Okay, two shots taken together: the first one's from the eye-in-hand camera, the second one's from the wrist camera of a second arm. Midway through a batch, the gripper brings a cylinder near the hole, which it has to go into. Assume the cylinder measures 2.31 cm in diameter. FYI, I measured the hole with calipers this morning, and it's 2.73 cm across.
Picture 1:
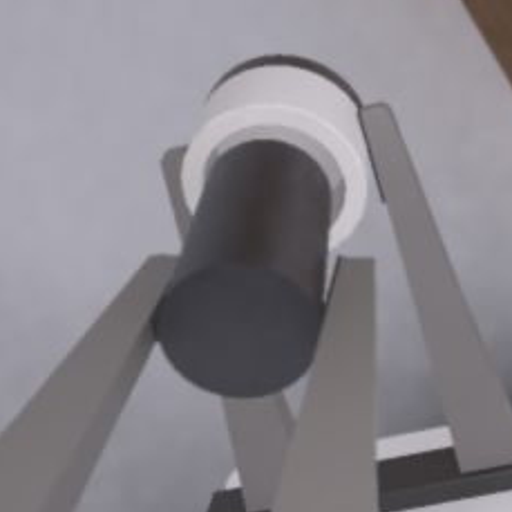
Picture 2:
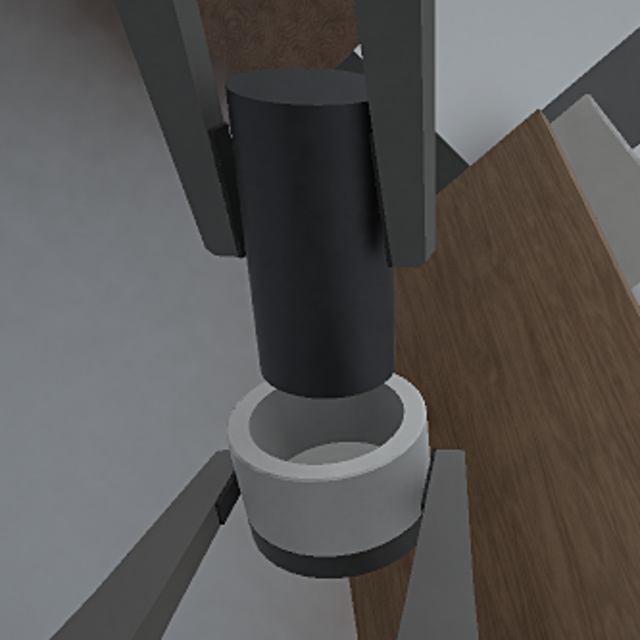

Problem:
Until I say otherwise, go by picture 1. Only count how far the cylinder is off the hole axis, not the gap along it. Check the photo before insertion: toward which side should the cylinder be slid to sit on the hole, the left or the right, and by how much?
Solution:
The right, 0.7 mm
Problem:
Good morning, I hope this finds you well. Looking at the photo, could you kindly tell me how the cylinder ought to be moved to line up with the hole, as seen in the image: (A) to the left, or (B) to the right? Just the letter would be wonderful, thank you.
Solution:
B
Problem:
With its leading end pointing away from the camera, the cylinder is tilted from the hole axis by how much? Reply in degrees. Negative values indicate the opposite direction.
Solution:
6
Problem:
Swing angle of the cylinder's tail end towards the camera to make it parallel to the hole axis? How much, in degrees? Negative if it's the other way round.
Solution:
-6
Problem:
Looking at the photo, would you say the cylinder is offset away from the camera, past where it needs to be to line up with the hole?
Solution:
No
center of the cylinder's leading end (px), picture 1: [268, 197]
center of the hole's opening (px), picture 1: [274, 188]
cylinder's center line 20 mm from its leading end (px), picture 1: [258, 248]
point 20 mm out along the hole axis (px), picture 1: [262, 245]
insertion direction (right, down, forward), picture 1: [-0.07, -0.56, 0.82]
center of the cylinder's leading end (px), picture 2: [329, 364]
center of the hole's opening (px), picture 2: [327, 415]
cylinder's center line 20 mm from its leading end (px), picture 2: [321, 255]
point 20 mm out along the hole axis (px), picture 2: [311, 318]
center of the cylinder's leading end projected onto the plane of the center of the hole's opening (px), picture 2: [335, 405]
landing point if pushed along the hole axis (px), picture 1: [274, 174]
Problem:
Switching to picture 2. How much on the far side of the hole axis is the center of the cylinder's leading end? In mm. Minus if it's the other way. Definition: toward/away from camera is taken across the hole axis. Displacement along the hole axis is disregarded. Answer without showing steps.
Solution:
2.7
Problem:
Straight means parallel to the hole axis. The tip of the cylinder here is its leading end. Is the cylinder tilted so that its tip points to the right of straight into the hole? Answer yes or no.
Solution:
no
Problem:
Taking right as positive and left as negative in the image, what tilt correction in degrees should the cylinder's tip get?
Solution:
4°
